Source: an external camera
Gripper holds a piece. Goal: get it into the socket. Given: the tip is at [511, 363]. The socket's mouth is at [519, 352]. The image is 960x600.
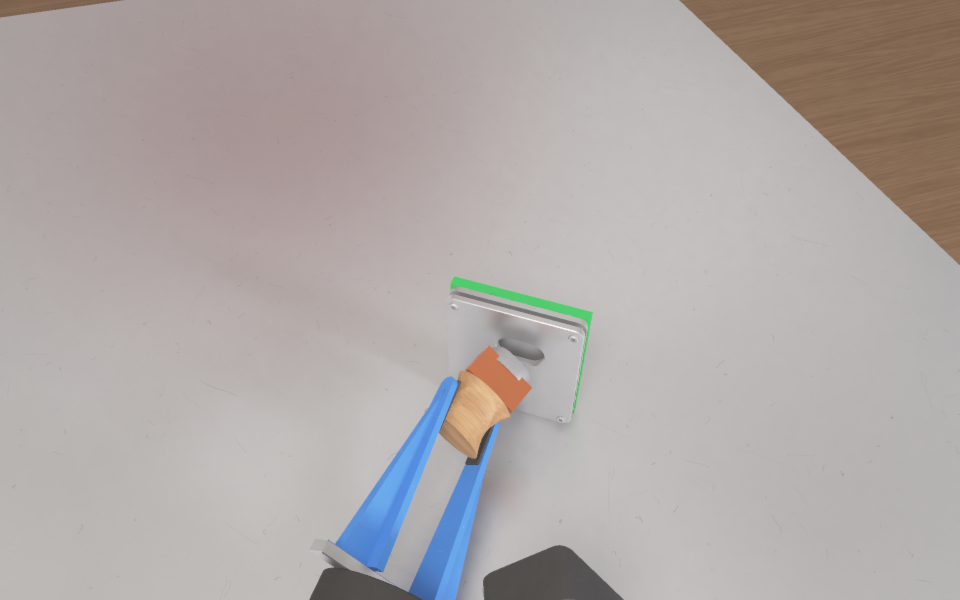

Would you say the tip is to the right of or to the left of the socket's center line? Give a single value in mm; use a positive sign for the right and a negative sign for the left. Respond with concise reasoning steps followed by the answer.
Tip at [511, 363], socket at [519, 352]
Gap along the axis ≈ 10.0 mm
Pushed straight in, it lands at [516, 350]
Its miss has a component of 3.7 px to the left
Scale that way ≈ 1.75 px/mm
Offset = 3.7 / 1.75 = 2.1 mm
Answer: -2.1
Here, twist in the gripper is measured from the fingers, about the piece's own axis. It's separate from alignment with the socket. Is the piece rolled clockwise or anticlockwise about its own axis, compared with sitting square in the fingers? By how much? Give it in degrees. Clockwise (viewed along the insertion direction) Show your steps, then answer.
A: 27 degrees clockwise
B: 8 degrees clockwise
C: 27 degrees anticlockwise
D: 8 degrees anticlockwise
Across its tip, its midline runs from [494, 347] to [527, 379]
Square in the fingers, that would run from [500, 345] to [521, 381]
So it's rolled about 27° anticlockwise
Answer: C
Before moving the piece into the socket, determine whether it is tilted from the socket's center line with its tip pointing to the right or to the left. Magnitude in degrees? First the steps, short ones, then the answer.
Tip at [511, 363]
50 mm back along its center line: [457, 425]
If it were straight, that would be at [481, 437]
The difference has a component of 26.8 px to the left
At about 1.91 px/mm, that's 26.8 / 1.91 = 14.0 mm
Its back end leans asin(14.0 / 50) = 16° that way, so its tip points to the right
Answer: 16 degrees right
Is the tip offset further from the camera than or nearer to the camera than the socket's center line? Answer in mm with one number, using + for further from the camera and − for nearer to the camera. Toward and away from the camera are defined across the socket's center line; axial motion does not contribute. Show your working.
Tip at [511, 363], socket at [519, 352]
Gap along the axis ≈ 10.0 mm
Pushed straight in, it lands at [516, 350]
Its miss has a component of 0.3 px nearer to the camera
Scale that way ≈ 1.02 px/mm
Offset = 0.3 / 1.02 = 0.3 mm
Answer: -0.3
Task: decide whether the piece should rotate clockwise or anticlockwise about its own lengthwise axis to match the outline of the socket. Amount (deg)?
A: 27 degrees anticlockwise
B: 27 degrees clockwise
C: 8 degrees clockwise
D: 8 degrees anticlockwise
A
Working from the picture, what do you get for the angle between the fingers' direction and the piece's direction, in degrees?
17
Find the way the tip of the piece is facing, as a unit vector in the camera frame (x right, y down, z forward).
[0.59, -0.60, 0.54]
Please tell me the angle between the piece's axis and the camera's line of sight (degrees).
59
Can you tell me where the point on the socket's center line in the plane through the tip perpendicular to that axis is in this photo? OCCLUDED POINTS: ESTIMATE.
[514, 365]
